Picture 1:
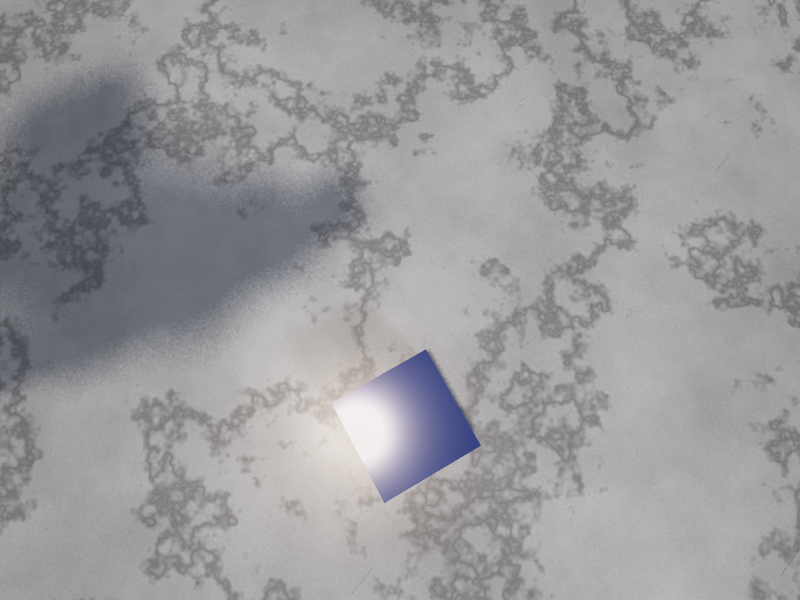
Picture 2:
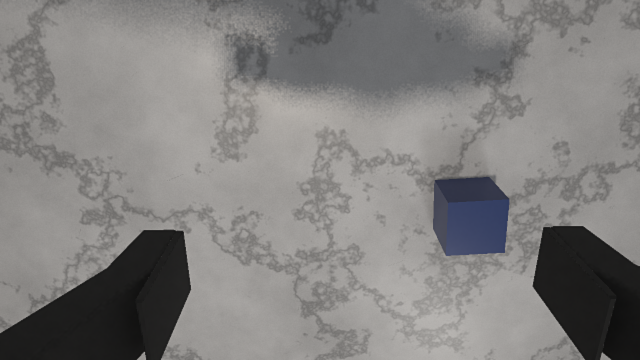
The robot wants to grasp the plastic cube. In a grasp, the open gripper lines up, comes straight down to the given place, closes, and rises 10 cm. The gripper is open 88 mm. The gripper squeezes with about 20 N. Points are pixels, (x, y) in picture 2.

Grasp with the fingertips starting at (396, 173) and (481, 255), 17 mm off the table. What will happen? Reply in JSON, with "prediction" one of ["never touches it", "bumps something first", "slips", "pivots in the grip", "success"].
{"prediction": "slips"}
